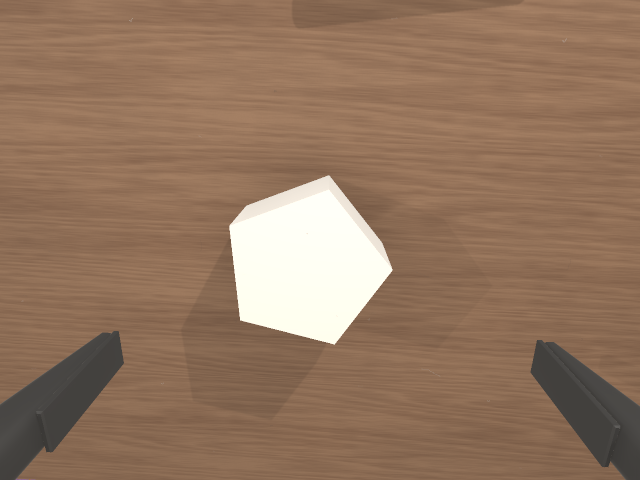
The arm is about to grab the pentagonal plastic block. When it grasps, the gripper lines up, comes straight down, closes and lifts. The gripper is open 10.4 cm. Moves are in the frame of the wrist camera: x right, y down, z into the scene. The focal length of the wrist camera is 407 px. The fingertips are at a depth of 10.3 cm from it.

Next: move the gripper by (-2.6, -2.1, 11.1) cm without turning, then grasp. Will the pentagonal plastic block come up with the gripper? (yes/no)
no
